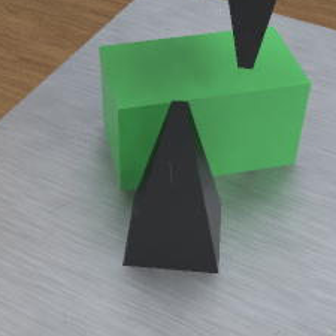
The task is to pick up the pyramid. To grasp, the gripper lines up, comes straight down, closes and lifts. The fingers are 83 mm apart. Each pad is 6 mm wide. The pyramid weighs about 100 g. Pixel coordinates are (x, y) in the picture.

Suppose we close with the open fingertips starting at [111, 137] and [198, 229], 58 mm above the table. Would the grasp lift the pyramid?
No
